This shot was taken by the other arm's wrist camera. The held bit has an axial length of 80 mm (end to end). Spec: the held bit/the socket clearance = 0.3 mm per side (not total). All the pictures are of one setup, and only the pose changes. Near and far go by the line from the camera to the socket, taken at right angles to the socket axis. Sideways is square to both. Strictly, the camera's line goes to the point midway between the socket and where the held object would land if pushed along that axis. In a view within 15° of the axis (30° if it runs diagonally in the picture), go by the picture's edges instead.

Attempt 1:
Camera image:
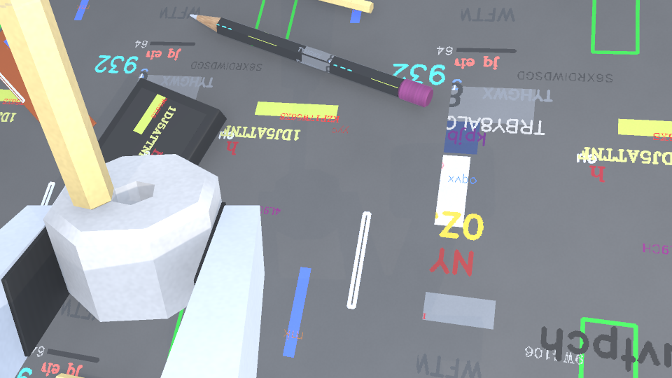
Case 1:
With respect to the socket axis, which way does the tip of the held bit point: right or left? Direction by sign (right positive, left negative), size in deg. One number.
+3
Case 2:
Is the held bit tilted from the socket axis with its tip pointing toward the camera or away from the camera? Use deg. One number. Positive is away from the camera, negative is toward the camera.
+3
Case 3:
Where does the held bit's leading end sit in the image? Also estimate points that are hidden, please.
[94, 198]

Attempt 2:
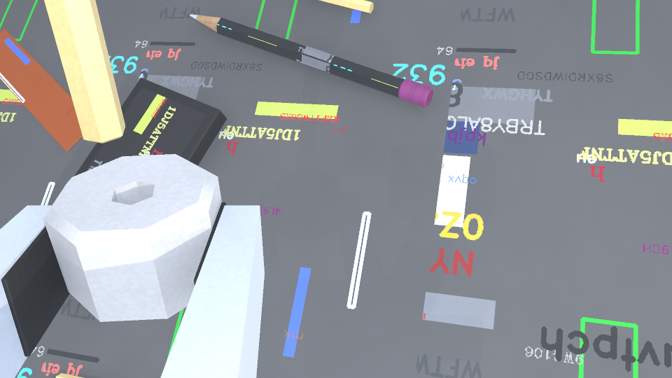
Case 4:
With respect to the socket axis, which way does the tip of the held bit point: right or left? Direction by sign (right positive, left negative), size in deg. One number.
0
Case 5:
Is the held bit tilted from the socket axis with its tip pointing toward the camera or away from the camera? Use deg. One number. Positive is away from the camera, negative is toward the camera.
0
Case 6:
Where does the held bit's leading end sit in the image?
[105, 134]

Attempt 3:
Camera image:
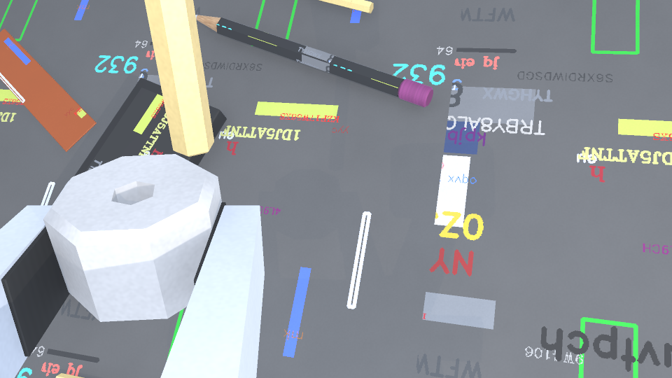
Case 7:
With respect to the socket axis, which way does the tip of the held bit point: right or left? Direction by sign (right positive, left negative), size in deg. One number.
0
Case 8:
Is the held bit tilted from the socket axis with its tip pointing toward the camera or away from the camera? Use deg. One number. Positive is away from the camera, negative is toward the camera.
0
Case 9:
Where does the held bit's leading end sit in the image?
[194, 148]
